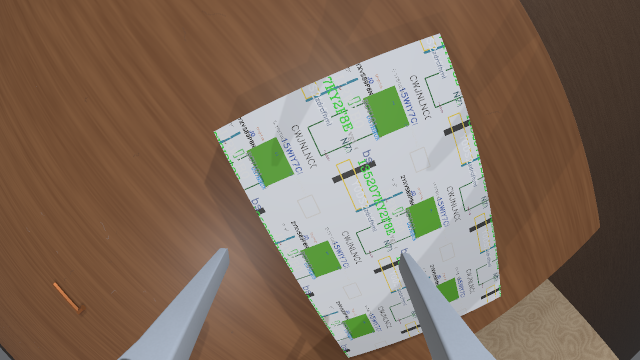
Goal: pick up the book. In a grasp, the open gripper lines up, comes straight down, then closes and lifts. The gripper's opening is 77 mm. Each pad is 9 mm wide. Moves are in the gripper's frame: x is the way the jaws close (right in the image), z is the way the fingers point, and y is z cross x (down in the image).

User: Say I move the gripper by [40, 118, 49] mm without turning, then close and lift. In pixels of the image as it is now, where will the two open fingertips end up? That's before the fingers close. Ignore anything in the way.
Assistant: [313, 344] and [407, 341]

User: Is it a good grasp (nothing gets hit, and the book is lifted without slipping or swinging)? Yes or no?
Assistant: No

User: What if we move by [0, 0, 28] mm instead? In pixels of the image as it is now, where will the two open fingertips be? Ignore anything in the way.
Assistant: [242, 227] and [387, 231]

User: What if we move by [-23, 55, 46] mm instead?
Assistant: [223, 283] and [336, 289]

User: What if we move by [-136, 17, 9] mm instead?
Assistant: [54, 244] and [139, 261]

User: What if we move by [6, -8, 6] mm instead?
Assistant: [243, 234] and [411, 238]

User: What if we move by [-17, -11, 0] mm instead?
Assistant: [190, 231] and [365, 239]

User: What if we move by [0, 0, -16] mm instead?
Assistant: [218, 276] and [408, 281]

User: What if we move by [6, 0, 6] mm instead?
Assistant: [244, 249] and [409, 252]

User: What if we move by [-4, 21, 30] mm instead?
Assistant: [240, 257] and [375, 261]
